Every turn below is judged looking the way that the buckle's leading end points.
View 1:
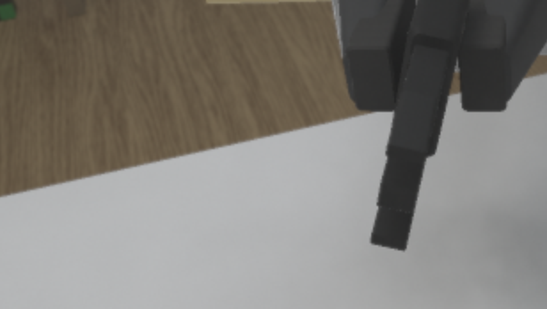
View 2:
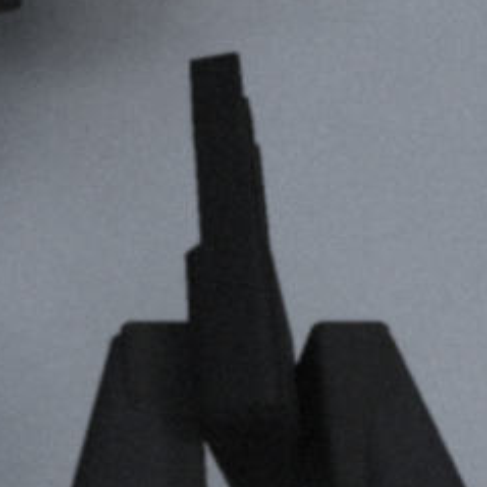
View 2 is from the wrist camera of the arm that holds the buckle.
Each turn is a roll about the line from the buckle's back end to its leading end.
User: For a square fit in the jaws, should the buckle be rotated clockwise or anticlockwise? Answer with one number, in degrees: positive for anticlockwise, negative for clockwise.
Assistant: -15
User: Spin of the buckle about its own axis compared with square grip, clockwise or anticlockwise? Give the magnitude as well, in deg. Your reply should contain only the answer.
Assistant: Anticlockwise, 15 degrees
